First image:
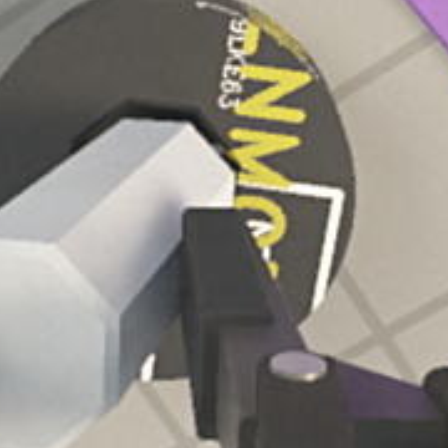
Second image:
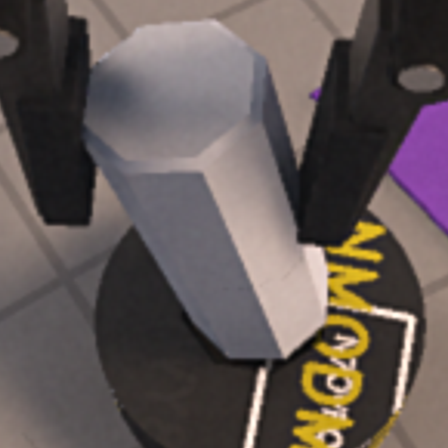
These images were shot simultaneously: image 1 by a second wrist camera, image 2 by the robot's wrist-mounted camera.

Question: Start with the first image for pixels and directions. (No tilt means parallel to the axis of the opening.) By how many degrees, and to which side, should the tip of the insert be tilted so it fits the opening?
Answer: 11° to the left

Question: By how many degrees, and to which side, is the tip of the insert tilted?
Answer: 11° to the right

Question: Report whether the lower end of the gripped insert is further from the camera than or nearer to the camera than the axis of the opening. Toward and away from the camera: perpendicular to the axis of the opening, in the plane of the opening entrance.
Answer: Further
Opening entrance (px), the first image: (151, 185)
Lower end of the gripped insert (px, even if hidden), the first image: (156, 197)
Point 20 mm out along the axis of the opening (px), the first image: (142, 225)
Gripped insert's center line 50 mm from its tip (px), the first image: (51, 305)
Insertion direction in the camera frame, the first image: [0.10, -0.34, 0.94]
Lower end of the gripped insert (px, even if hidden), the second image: (261, 299)
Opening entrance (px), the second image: (256, 303)
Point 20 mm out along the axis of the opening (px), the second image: (257, 257)
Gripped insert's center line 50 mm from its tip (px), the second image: (196, 151)
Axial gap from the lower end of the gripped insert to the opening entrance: 0.0039 m
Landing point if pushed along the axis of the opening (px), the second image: (261, 307)
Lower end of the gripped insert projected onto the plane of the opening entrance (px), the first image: (157, 190)
